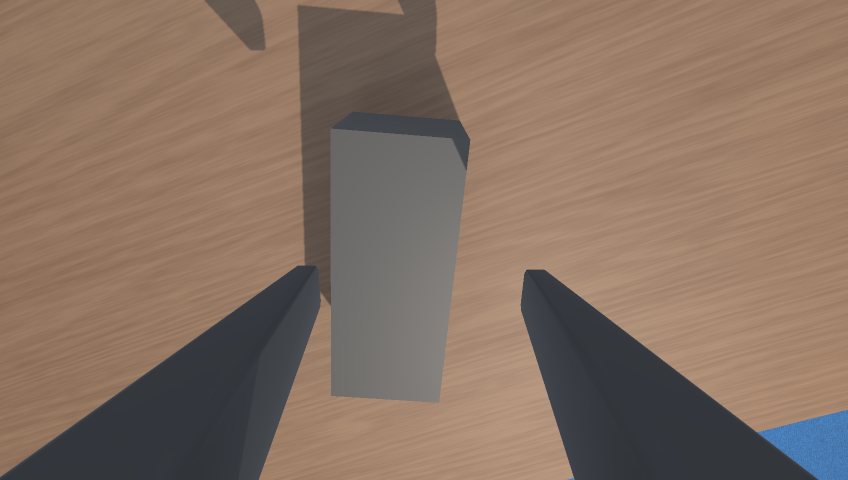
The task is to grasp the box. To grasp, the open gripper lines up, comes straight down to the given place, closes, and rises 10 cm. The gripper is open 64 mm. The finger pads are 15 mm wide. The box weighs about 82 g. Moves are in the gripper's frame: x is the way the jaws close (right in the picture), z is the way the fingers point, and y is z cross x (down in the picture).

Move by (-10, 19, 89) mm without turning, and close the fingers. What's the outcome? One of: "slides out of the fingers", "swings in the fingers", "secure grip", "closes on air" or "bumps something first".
secure grip

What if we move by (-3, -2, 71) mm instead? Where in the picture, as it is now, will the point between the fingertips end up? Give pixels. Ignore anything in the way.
(415, 209)

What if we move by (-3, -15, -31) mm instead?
(408, 297)

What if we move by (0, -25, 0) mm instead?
(422, 210)

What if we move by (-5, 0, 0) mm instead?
(406, 287)

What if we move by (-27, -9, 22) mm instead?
(346, 232)

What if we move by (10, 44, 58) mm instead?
(442, 310)

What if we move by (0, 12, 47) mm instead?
(421, 259)

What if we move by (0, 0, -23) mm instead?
(420, 329)
